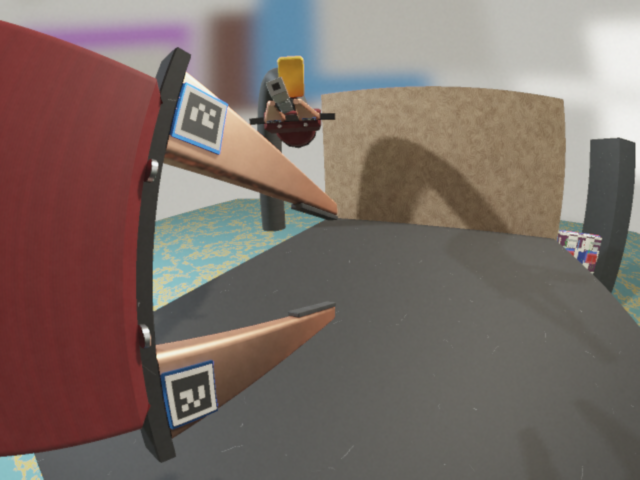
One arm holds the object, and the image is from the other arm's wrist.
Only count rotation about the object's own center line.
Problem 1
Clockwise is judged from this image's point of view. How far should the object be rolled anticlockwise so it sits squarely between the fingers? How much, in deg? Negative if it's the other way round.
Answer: -18

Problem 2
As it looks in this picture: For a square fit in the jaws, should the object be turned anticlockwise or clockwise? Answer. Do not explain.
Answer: Clockwise

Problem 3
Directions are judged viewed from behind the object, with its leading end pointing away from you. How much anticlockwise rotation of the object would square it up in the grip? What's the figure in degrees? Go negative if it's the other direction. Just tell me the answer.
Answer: 18

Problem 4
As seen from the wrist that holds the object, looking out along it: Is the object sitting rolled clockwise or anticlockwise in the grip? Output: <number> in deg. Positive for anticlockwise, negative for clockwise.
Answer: -18
